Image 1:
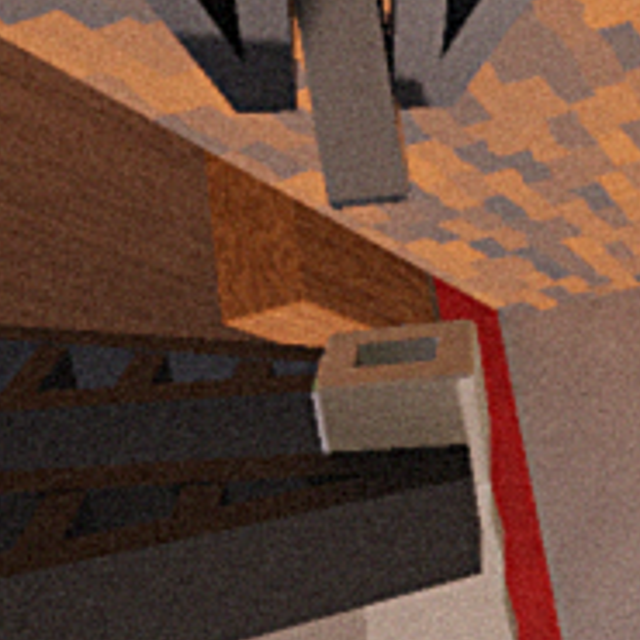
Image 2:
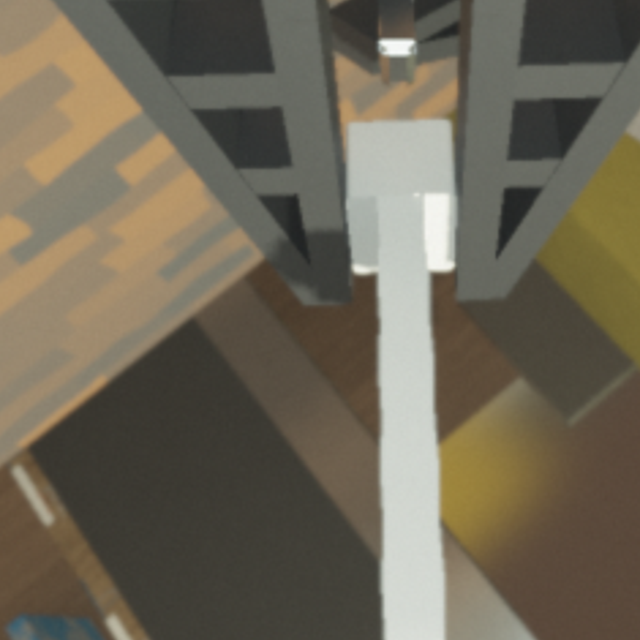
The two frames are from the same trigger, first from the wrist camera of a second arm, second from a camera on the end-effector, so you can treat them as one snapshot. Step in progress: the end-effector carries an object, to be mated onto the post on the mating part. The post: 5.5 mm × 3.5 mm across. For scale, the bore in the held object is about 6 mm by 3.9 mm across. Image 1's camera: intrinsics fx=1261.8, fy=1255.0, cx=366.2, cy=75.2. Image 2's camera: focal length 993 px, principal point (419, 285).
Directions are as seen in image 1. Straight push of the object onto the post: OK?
Yes. It's lined up and straight, so push it straight on.
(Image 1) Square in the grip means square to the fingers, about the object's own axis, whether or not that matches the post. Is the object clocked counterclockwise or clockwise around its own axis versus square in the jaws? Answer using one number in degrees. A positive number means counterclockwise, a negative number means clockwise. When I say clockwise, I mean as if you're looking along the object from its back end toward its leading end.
0
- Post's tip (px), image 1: (371, 201)
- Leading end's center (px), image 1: (396, 351)
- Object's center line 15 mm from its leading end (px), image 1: (425, 534)
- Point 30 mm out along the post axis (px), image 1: (431, 575)
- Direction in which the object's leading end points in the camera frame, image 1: [-0.15, -0.96, -0.22]
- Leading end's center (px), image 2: (400, 160)
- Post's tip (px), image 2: (398, 68)
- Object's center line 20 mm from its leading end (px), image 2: (406, 350)
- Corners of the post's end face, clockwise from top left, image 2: (380, 48), (414, 47), (415, 86), (382, 87)
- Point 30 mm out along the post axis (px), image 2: (407, 332)
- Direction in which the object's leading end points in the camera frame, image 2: [-0.04, -0.84, 0.53]
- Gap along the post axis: 11.6 mm
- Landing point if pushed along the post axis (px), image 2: (397, 68)
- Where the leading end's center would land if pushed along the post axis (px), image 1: (371, 200)
